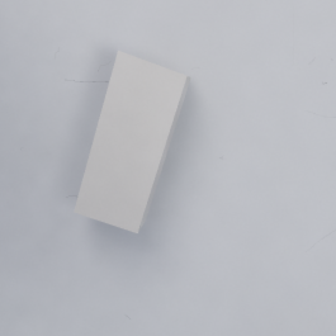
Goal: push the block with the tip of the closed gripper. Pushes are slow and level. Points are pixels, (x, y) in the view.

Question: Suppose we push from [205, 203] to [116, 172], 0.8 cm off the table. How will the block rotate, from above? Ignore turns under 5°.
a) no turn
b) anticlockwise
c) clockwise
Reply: c
